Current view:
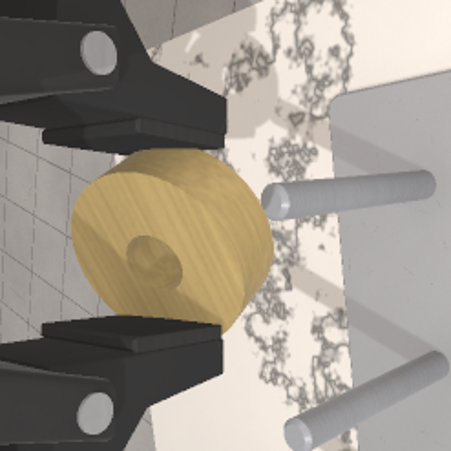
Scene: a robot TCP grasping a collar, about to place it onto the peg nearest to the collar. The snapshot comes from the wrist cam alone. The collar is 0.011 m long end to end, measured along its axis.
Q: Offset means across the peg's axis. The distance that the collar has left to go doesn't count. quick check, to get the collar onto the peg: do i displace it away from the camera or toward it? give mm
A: away from the camera, 11.6 mm
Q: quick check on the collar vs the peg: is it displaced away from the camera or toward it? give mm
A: toward the camera, 11.6 mm
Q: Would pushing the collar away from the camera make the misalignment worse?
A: No
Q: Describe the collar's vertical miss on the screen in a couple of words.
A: Too far down
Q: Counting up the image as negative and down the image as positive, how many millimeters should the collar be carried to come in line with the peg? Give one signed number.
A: -2.8 mm
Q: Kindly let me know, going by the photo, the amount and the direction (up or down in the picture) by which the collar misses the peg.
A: Down, 2.8 mm
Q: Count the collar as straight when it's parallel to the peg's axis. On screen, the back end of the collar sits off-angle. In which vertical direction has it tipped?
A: Down
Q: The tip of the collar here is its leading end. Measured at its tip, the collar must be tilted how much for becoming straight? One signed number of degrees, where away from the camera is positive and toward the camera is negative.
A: -13°
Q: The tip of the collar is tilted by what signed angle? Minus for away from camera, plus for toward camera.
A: -13°
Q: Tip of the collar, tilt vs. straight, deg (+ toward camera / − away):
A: -13°
